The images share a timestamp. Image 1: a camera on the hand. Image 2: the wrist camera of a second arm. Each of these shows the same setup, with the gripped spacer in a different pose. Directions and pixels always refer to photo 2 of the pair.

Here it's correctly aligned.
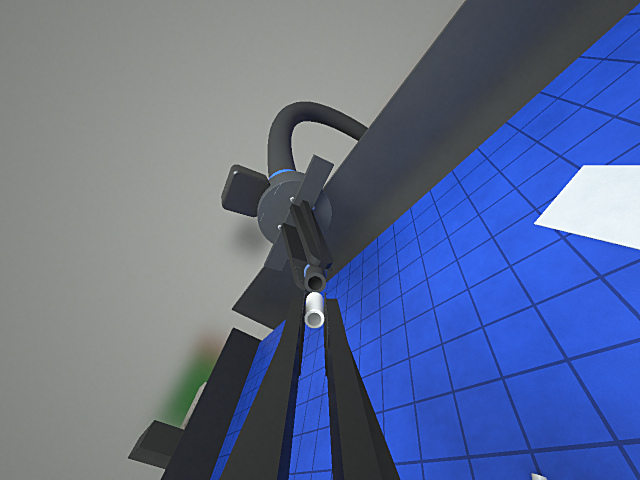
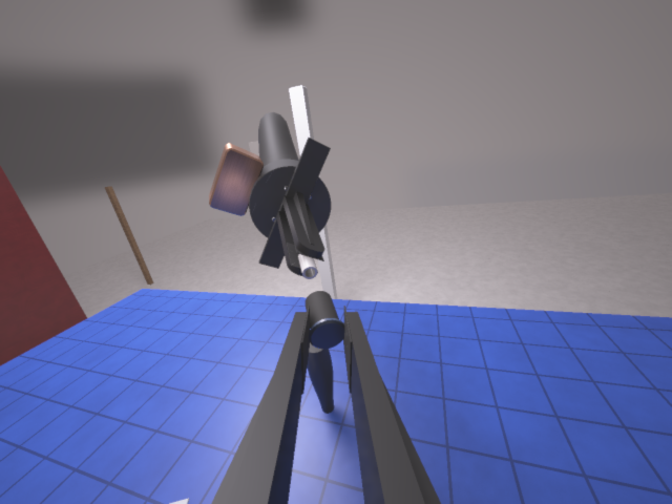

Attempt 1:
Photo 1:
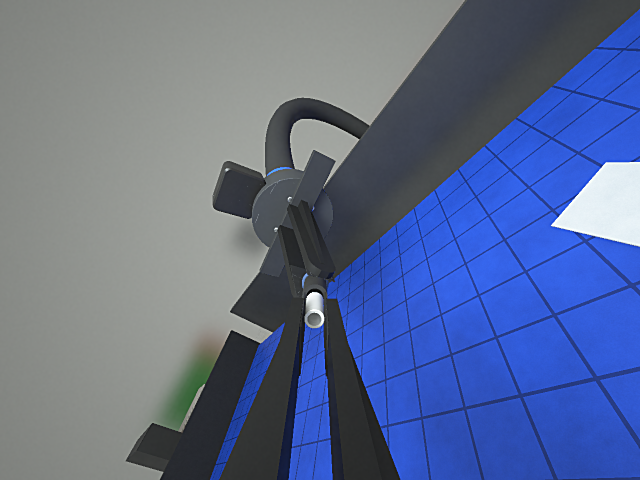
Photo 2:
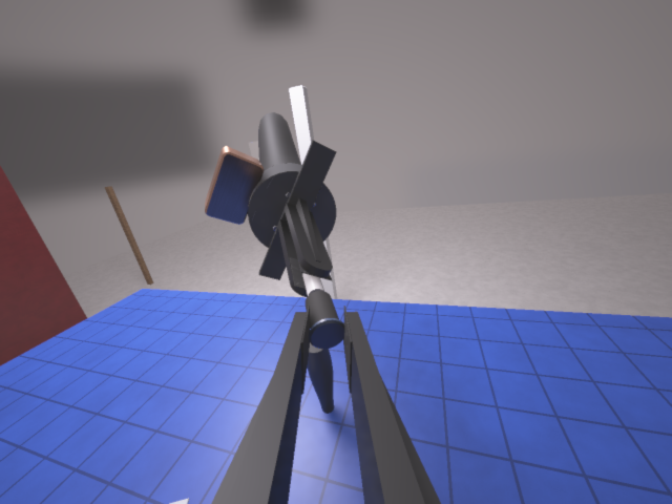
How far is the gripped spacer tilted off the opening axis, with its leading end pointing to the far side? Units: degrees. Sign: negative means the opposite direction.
0.0
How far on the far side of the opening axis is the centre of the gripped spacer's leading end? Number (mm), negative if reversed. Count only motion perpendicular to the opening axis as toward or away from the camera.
+0.1
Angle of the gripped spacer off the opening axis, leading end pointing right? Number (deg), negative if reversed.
0.0
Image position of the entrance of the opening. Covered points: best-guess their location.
(318, 301)
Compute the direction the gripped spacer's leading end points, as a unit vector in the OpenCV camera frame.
[0.24, 0.47, -0.85]

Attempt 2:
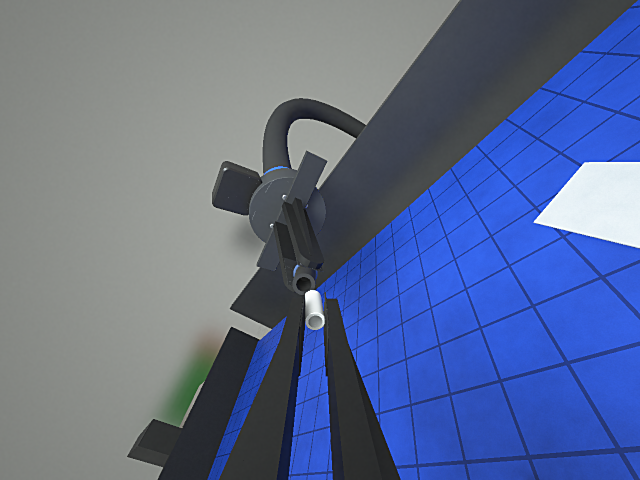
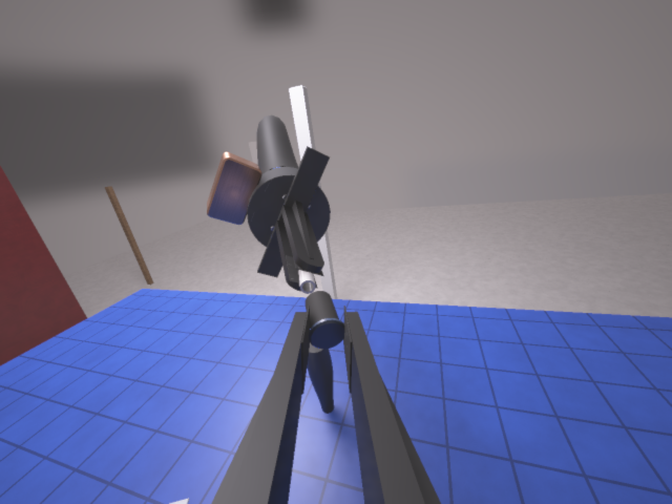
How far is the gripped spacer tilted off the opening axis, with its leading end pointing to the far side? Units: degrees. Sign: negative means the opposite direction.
-7.6
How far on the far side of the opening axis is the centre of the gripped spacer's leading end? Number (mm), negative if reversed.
+4.7
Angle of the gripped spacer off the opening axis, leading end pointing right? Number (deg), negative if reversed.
-2.7
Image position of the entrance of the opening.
(318, 301)
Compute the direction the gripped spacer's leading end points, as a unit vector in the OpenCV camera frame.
[0.17, 0.36, -0.92]

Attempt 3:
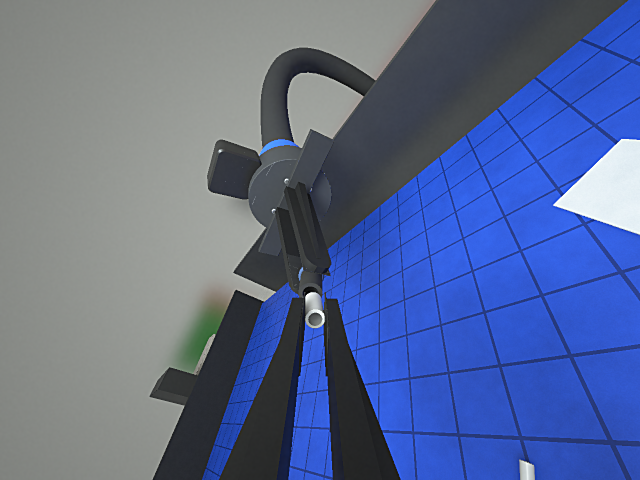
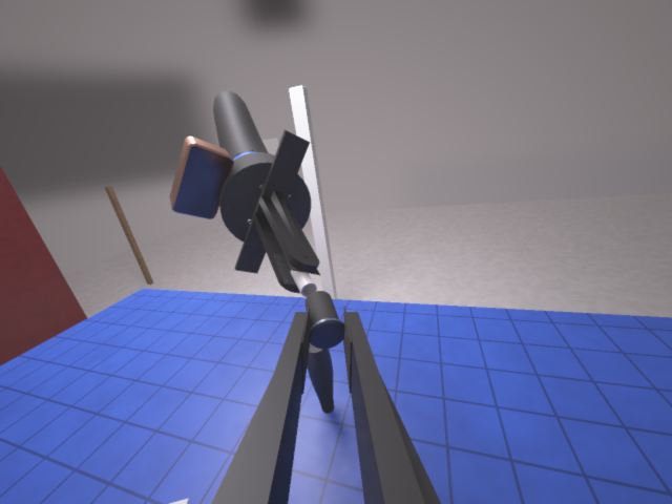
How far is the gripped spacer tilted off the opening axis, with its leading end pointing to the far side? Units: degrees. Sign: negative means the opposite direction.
+2.6
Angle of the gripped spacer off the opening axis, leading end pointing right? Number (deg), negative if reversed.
+10.1
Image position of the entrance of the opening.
(318, 301)
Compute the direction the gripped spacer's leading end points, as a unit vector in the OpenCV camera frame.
[0.41, 0.45, -0.79]
